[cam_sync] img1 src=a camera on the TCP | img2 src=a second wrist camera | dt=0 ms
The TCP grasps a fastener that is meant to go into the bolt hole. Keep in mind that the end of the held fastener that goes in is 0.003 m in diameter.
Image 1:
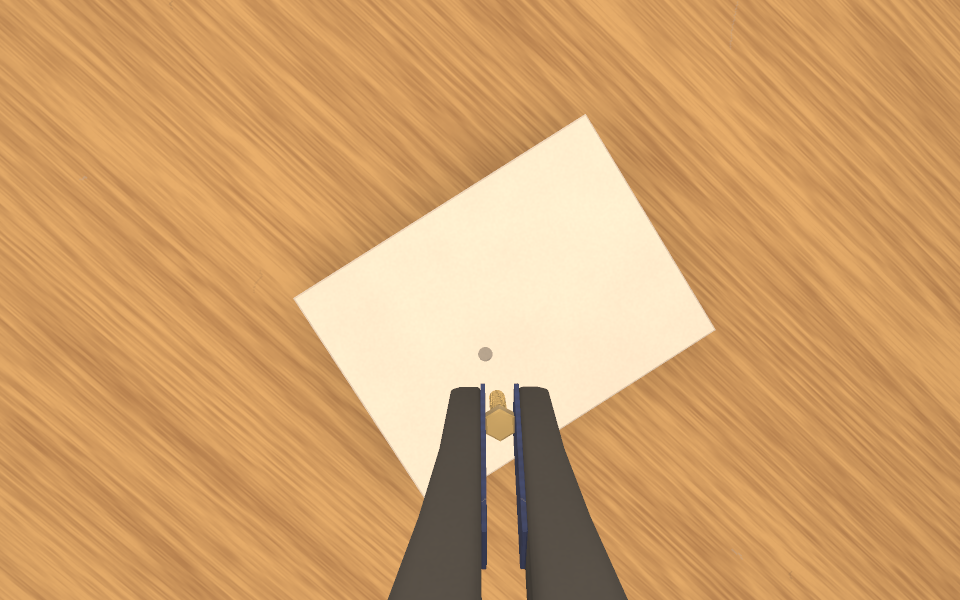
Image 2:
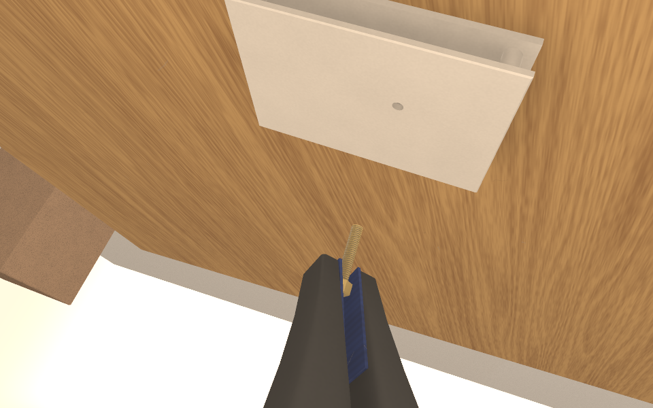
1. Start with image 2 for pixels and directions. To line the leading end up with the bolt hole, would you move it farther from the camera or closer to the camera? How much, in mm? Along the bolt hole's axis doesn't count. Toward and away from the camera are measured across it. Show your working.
Leading end at [357, 226], bolt hole at [397, 106]
Gap along the axis ≈ 39.5 mm
Pushed straight in, it lands at [405, 104]
Its miss has a component of 4.6 px closer to the camera
Scale that way ≈ 2.11 px/mm
Offset = 4.6 / 2.11 = 2.2 mm
Answer: Farther, 2.2 mm
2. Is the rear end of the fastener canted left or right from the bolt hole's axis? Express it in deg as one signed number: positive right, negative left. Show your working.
Leading end at [357, 226]
10 mm back along its center line: [347, 263]
If it were straight, that would be at [343, 262]
The difference has a component of 3.3 px right
At about 4.13 px/mm, that's 3.3 / 4.13 = 0.8 mm
Its rear end leans asin(0.8 / 10) = 5° that way, so its leading end points left
Answer: 5
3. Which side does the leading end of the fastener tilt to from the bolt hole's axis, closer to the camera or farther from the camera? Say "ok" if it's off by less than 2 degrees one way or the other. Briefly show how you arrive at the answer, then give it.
If it were straight, the fastener would be seen about 68° from end-on
It's seen about 67° from end-on
Its rear end leans 68 - 67 = 1° closer to the camera, so its leading end points farther from the camera
Answer: ok
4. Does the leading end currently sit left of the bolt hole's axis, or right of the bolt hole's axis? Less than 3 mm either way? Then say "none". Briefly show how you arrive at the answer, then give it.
Leading end at [357, 226], bolt hole at [397, 106]
Gap along the axis ≈ 39.5 mm
Pushed straight in, it lands at [405, 104]
Its miss has a component of 6.0 px right
Scale that way ≈ 3.56 px/mm
Offset = 6.0 / 3.56 = 1.7 mm
Answer: none
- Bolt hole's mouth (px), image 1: [485, 354]
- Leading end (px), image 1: [497, 397]
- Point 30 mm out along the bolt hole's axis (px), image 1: [496, 374]
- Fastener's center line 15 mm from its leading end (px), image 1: [499, 420]
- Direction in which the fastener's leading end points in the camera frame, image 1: [0.00, -0.13, 0.99]
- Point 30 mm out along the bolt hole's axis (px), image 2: [362, 195]
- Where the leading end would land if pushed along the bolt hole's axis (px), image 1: [482, 365]
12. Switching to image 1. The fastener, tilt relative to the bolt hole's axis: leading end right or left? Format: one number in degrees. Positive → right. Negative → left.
3
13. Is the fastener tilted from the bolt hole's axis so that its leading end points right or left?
Right
